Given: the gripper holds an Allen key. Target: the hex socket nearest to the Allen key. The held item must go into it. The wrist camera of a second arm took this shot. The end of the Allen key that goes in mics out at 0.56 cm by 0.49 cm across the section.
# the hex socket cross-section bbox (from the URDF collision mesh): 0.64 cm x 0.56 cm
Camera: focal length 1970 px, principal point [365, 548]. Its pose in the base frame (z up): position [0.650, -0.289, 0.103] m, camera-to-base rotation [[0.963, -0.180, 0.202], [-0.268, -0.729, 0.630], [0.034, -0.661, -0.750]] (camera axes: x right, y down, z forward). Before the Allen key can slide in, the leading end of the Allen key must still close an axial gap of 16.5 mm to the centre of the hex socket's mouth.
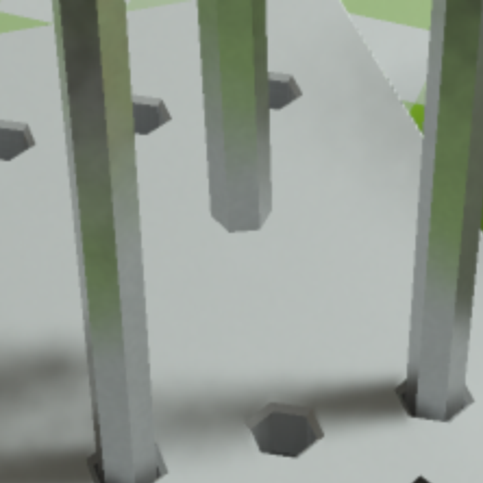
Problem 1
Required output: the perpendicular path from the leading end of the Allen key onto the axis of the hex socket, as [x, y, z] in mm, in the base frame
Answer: [1.1, -11.6, 0.0]
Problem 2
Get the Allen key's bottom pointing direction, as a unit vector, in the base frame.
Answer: [0.04, 0.07, -1.00]
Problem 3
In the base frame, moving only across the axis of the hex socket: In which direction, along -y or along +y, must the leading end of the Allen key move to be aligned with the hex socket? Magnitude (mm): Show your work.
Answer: Move right ≈ 3.7 mm, along [0.97, -0.23, 0.00]
Move to the far side ≈ -11.1 mm, along [0.23, 0.97, 0.00]
y: 3.7 × -0.23 + -11.1 × 0.97 = -11.6 mm
Answer: 11.6 mm -y
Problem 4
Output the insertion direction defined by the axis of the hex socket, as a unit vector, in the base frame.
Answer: [0.00, 0.00, -1.00]
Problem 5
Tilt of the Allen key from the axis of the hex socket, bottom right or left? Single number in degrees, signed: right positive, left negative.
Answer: 1
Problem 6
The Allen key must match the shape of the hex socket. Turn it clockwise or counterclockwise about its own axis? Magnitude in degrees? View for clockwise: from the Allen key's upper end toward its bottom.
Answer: 19° clockwise
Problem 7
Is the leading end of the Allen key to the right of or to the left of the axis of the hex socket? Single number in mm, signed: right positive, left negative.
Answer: -3.7
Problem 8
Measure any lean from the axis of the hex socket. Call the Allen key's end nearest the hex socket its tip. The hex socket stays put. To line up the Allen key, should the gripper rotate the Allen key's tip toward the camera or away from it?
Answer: Rotate the tip 5° toward the camera.
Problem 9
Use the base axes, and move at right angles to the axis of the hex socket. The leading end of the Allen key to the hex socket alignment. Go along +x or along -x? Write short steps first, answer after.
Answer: Move right ≈ 3.7 mm, along [0.97, -0.23, 0.00]
Move to the far side ≈ -11.1 mm, along [0.23, 0.97, 0.00]
x: 3.7 × 0.97 + -11.1 × 0.23 = 1.0 mm
Answer: +x
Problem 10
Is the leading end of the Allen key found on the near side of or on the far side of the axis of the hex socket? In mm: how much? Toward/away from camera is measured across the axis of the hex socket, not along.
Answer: 11.1 mm to the far side
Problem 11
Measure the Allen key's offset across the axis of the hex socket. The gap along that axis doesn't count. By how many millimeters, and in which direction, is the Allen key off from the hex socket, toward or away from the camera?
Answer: 11.1 mm away from the camera
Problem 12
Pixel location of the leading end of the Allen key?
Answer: [241, 215]
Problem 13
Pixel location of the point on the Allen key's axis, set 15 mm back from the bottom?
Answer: [235, 85]
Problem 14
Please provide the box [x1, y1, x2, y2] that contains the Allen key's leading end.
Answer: [212, 195, 270, 235]
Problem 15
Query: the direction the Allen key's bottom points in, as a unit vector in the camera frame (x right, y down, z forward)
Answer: [-0.02, 0.60, 0.80]
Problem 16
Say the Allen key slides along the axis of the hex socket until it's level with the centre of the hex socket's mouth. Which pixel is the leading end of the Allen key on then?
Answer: [243, 349]
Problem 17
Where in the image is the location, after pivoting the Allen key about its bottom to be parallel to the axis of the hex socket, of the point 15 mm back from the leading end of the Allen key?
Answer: [239, 76]
